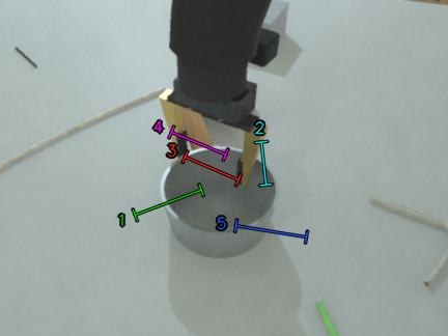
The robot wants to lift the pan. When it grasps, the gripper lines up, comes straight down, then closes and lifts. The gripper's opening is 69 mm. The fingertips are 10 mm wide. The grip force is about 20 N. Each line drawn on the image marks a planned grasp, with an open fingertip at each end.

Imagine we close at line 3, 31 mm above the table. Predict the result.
It swings in the fingers, since they grip too far from its center of mass.
